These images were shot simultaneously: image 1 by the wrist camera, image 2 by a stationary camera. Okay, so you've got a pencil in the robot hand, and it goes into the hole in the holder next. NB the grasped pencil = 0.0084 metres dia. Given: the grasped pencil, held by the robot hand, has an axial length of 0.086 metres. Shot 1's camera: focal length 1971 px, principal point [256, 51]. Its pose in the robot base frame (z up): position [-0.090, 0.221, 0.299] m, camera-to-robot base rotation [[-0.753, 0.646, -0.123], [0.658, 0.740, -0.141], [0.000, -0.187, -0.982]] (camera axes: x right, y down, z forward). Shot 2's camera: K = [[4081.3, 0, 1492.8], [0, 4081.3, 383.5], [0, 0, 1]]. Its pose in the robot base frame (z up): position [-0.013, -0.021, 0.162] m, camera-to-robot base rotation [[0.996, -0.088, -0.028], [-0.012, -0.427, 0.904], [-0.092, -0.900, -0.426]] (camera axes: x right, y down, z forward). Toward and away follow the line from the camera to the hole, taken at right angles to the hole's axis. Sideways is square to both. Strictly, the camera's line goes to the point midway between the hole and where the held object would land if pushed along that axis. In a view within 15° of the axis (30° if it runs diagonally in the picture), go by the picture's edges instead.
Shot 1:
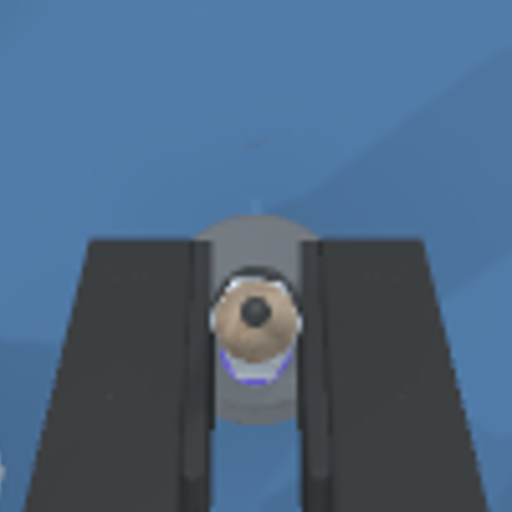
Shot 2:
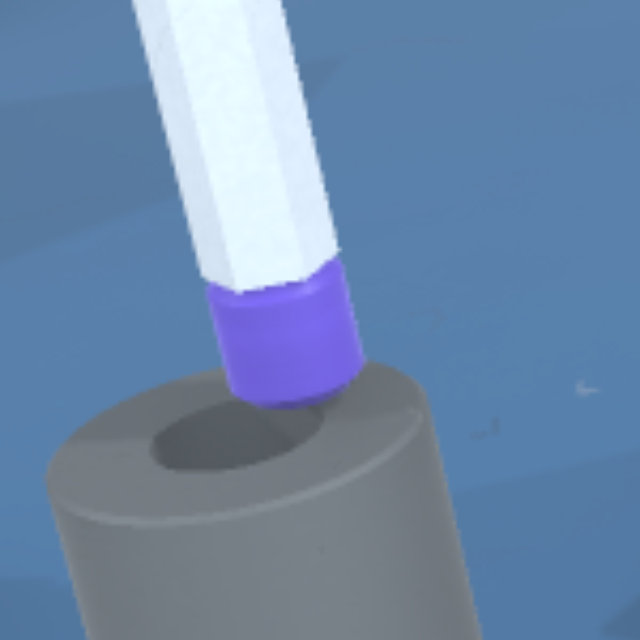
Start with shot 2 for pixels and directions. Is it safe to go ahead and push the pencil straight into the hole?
Not yet. Shift the pencil 4.4 mm to the left and 2.3 mm nearer to the camera. Then guide it straight in.
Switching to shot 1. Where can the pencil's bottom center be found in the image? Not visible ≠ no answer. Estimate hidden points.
[255, 350]
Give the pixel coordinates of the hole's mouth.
[256, 309]
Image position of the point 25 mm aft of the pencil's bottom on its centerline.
[255, 341]
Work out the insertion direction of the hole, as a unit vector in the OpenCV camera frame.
[0.00, 0.19, 0.98]
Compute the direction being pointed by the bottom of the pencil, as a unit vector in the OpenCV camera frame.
[0.00, 0.19, 0.98]
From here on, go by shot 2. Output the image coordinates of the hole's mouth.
[237, 433]
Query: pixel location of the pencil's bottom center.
[300, 387]
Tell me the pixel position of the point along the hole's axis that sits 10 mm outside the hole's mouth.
[200, 288]
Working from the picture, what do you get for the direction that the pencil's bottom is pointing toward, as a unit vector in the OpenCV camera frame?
[0.09, 0.90, 0.43]
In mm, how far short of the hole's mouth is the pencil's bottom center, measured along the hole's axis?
1.1 mm
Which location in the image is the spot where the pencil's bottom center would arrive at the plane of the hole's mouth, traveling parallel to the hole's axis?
[304, 403]
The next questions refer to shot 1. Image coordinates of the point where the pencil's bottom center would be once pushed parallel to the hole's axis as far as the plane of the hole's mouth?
[255, 350]
